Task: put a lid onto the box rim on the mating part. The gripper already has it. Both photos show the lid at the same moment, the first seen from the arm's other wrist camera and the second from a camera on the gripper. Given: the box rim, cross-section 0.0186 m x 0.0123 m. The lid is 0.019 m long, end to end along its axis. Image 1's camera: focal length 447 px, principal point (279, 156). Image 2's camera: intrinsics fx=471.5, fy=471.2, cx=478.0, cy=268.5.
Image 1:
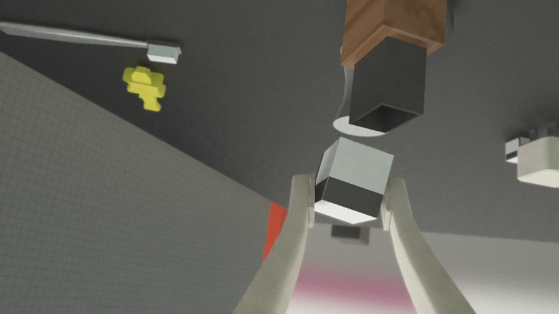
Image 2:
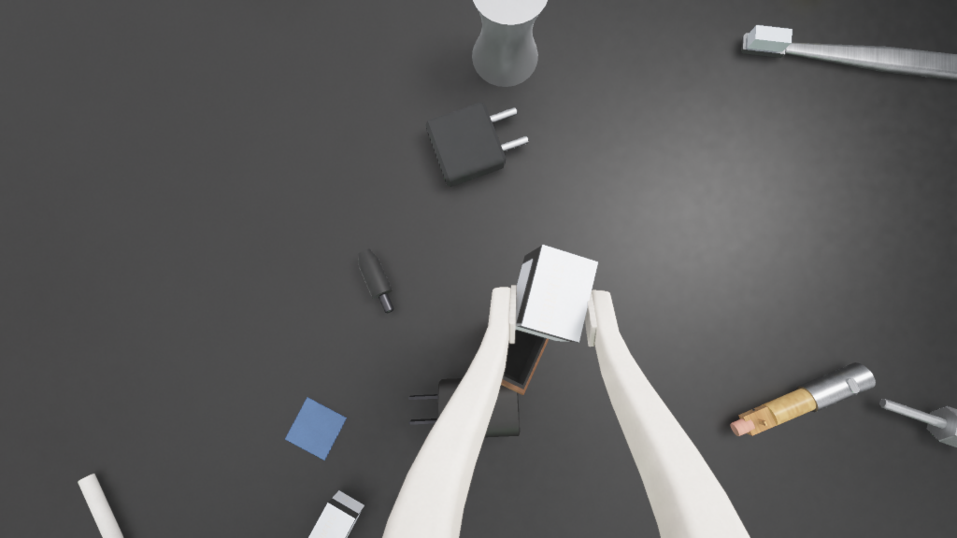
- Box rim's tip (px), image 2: (518, 353)
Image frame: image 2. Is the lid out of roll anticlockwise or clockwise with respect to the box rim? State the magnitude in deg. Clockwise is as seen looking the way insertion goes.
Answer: Anticlockwise, 10°
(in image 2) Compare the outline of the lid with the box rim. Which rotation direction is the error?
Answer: Counterclockwise
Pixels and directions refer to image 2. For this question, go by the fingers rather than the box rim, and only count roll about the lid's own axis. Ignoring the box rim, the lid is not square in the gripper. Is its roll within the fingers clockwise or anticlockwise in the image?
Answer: Clockwise
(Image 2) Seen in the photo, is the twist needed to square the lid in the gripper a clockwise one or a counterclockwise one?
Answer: It's a counterclockwise twist.
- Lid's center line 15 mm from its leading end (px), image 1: (342, 199)
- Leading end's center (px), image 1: (355, 153)
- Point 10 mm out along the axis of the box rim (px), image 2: (520, 355)
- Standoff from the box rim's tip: 5.3 mm
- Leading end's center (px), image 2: (540, 298)
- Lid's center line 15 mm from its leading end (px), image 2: (555, 294)
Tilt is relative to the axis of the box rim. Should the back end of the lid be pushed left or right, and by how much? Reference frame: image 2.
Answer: Left, 10°
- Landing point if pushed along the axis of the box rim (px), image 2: (538, 299)
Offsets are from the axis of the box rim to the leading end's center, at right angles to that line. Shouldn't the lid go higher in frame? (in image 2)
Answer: No
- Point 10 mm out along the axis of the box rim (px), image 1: (381, 153)
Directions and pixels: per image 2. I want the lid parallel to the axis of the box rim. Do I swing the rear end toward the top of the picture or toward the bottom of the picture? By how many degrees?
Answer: 0°
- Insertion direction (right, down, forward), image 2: [0.01, 0.14, 0.99]
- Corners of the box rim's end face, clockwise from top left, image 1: (348, 123), (381, 102), (423, 114), (385, 133)
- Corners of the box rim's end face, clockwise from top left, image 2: (513, 318), (548, 335), (523, 389), (488, 372)
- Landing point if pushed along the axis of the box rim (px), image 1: (357, 137)
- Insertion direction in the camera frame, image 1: [0.14, -0.95, 0.27]
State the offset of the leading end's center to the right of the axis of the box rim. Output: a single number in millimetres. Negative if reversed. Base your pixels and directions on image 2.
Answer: +6.5
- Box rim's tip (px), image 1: (383, 119)
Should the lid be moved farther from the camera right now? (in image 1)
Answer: No
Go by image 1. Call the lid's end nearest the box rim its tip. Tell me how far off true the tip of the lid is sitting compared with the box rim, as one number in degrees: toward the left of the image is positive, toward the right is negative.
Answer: -10°
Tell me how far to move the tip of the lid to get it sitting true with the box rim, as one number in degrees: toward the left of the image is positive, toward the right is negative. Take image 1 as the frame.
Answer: 10°
